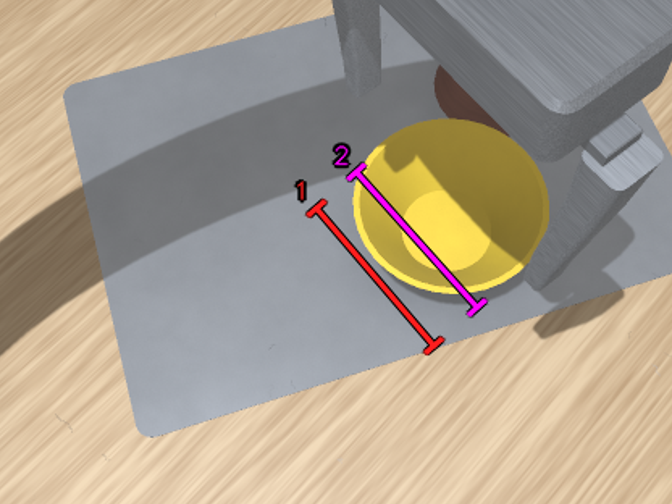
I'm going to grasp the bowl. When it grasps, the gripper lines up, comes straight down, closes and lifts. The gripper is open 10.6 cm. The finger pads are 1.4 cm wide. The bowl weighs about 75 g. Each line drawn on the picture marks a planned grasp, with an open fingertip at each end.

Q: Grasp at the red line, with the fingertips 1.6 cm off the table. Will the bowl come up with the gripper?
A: No
